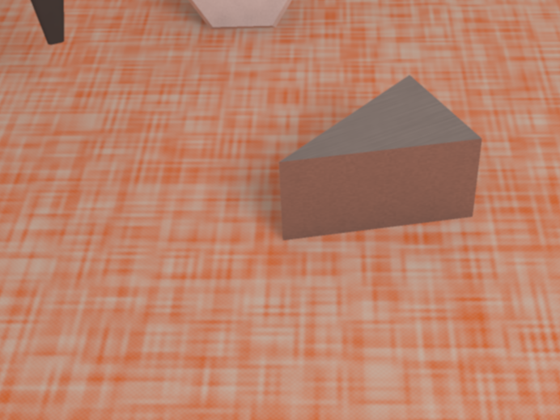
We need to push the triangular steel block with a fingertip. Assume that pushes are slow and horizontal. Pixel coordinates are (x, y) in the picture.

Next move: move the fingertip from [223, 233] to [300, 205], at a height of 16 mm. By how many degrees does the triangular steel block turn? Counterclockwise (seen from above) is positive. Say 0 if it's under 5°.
0
